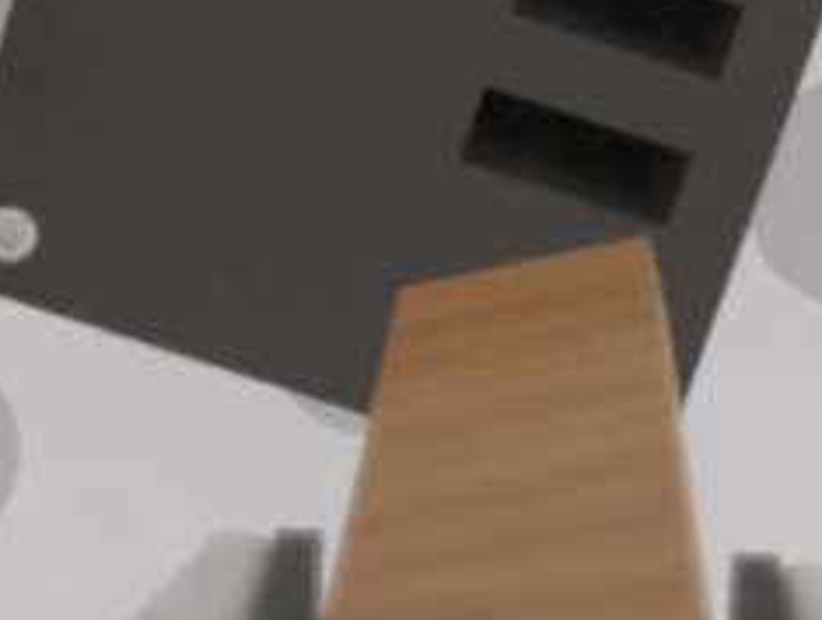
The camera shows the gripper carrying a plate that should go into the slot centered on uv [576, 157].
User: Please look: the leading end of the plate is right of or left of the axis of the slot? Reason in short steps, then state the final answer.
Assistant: Tip at [533, 304], slot at [576, 157]
Gap along the axis ≈ 34.1 mm
Pushed straight in, it lands at [523, 196]
Its miss has a component of 52.8 px left
Scale that way ≈ 12.58 px/mm
Offset = 52.8 / 12.58 = 4.2 mm
Answer: Left

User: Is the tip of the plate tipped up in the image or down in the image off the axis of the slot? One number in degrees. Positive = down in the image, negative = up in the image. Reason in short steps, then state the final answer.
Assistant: Tip at [533, 304]
50 mm back along its center line: [524, 546]
If it were straight, that would be at [556, 557]
The difference has a component of 10.8 px up in the image
At about 19.23 px/mm, that's 10.8 / 19.23 = 0.6 mm
Its back end leans asin(0.6 / 50) = 1° that way, so its tip points down in the image
Answer: 1

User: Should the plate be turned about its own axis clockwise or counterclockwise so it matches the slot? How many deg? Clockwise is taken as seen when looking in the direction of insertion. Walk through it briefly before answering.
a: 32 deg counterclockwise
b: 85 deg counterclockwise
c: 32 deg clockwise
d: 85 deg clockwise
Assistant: Across its tip, its midline runs from [410, 331] to [656, 277]
Matched to the slot, that would run from [413, 264] to [652, 344]
So it's rolled about 32° counterclockwise
Answer: c

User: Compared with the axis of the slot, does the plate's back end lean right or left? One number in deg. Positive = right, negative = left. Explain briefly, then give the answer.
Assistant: Tip at [533, 304]
50 mm back along its center line: [524, 546]
If it were straight, that would be at [556, 557]
The difference has a component of 32.0 px left
At about 20.03 px/mm, that's 32.0 / 20.03 = 1.6 mm
Its back end leans asin(1.6 / 50) = 2° that way, so its tip points right
Answer: -2

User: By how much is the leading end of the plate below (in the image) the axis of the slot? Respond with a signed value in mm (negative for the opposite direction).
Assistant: 3.2

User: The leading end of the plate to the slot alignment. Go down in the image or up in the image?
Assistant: Up
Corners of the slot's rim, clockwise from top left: [484, 84], [693, 154], [666, 229], [458, 160]
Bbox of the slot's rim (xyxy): [458, 84, 693, 229]
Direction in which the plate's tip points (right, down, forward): [0.03, -0.15, 0.99]
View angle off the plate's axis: 14 deg
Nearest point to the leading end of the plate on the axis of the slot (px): [595, 258]
